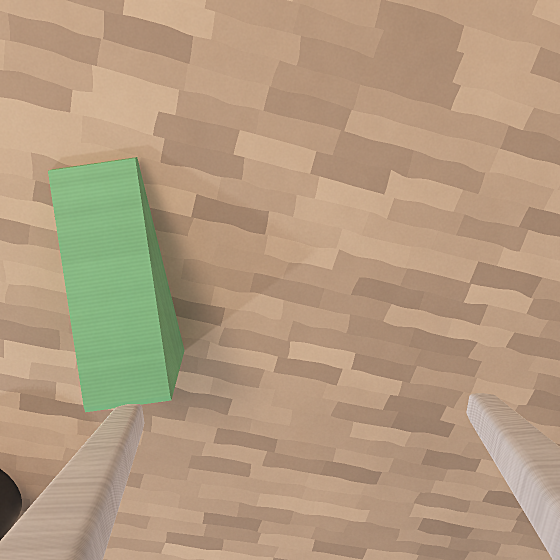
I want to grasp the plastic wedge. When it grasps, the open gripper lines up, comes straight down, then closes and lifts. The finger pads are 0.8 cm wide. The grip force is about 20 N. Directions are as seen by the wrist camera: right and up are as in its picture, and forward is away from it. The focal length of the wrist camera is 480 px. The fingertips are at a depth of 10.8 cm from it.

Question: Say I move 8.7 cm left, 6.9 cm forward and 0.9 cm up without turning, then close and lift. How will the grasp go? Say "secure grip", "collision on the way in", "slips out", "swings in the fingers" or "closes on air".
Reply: collision on the way in
